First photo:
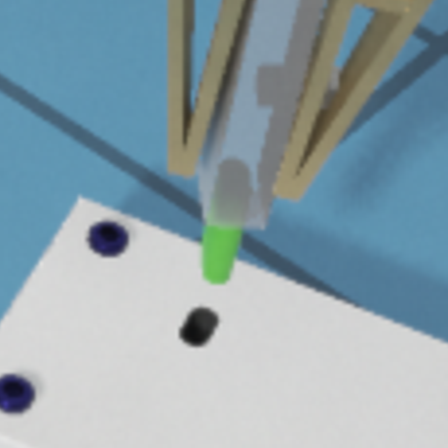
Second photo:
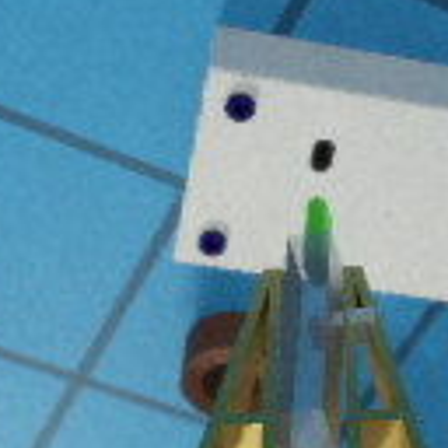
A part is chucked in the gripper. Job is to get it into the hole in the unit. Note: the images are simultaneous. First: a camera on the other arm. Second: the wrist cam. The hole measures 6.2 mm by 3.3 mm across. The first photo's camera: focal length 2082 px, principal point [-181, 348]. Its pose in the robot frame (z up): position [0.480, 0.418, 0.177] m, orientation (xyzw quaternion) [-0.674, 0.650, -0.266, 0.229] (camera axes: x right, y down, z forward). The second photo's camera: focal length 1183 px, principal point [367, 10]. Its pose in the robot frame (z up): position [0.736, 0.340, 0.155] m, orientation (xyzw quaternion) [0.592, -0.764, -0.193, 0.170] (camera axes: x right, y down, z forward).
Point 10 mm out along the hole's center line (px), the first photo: [217, 264]
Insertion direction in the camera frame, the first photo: [-0.06, 0.65, 0.75]
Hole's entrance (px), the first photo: [199, 326]
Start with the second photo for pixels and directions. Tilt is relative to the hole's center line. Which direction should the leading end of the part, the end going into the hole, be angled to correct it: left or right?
left
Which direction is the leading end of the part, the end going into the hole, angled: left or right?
right
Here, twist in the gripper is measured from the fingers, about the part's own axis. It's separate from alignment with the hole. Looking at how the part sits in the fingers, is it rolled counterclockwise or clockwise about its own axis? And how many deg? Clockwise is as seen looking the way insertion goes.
Counterclockwise, 13 degrees
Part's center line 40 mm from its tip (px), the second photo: [305, 431]
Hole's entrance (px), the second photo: [322, 156]
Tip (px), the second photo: [319, 212]
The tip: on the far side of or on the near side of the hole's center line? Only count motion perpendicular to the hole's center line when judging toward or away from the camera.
Far side
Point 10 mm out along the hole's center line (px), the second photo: [322, 197]
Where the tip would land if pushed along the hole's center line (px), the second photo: [320, 164]
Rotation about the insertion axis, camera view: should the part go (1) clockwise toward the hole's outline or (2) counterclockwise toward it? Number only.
1
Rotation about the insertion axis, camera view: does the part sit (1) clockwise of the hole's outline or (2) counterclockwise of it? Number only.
2
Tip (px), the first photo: [214, 265]
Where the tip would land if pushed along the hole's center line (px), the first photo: [193, 336]
